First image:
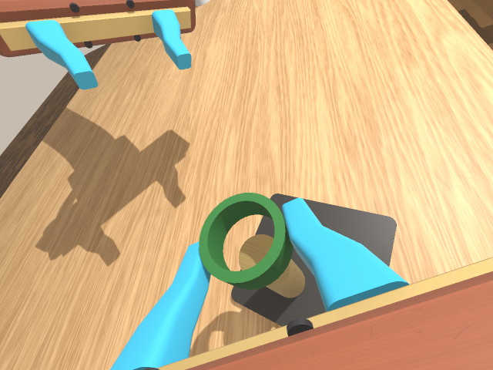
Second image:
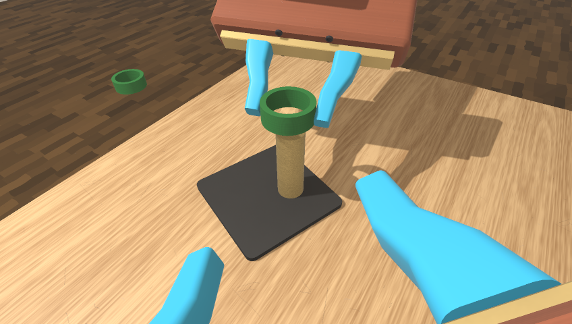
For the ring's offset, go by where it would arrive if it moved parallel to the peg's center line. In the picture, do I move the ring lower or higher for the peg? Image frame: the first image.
Move it lower in the picture.
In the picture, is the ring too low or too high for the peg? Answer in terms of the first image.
It's too high in the picture.
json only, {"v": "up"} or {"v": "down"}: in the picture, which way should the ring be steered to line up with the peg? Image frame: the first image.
{"v": "down"}
